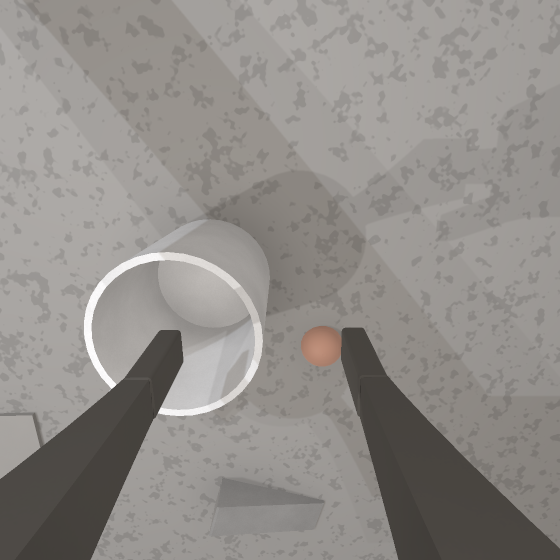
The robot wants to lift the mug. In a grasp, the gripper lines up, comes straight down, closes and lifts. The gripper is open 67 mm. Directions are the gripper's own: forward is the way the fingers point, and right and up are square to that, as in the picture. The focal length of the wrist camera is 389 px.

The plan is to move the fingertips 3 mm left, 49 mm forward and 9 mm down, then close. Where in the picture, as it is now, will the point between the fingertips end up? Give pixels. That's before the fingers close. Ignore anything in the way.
(261, 319)

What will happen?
It's held firmly, and lifts cleanly.
